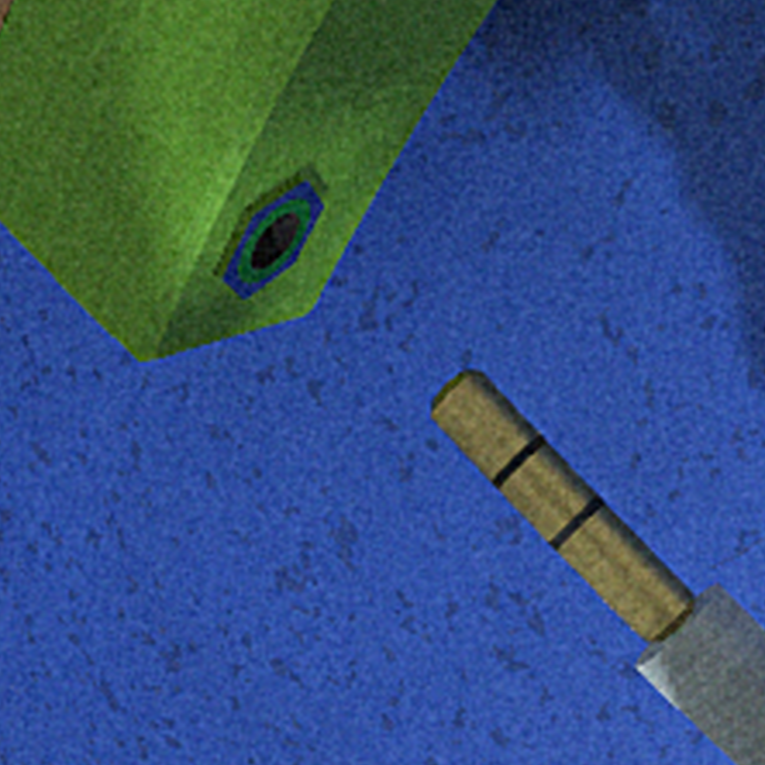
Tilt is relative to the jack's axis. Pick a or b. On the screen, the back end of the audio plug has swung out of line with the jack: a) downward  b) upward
a
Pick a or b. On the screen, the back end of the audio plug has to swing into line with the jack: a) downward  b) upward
b
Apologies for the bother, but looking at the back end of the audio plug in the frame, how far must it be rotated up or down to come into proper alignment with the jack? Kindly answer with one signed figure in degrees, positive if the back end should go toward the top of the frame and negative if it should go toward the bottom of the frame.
+8°
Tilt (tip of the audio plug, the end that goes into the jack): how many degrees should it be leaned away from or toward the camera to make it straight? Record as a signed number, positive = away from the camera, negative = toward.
5°
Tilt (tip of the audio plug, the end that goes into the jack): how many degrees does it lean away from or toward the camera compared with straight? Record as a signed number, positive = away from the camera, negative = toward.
-5°
